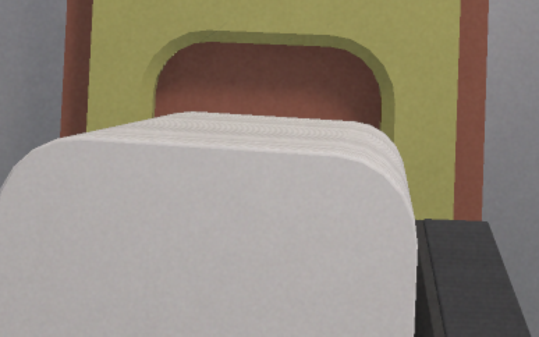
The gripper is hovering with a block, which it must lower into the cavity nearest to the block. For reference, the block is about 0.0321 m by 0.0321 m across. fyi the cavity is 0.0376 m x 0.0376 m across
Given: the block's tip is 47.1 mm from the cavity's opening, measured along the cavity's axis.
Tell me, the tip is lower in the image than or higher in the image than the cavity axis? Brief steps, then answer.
Tip at (265, 254), cavity at (264, 161)
Gap along the axis ≈ 47.1 mm
Pushed straight in, it lands at (275, 178)
Its miss has a component of 17.0 px down in the image
Scale that way ≈ 6.24 px/mm
Offset = 17.0 / 6.24 = 2.7 mm
Answer: Lower
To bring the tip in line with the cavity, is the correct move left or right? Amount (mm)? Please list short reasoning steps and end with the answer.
Tip at (265, 254), cavity at (264, 161)
Gap along the axis ≈ 47.1 mm
Pushed straight in, it lands at (275, 178)
Its miss has a component of 11.3 px right
Scale that way ≈ 6.18 px/mm
Offset = 11.3 / 6.18 = 1.8 mm
Answer: 1.8 mm left
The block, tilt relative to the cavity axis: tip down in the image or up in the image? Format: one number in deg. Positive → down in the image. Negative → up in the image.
5
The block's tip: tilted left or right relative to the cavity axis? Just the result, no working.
Right
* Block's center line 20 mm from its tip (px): (243, 288)
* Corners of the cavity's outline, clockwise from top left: (154, 40), (384, 49), (376, 284), (142, 274)
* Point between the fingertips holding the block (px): (229, 278)
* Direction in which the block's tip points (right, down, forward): [0.08, 0.14, 0.99]
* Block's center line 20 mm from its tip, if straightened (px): (257, 306)
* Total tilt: 6°
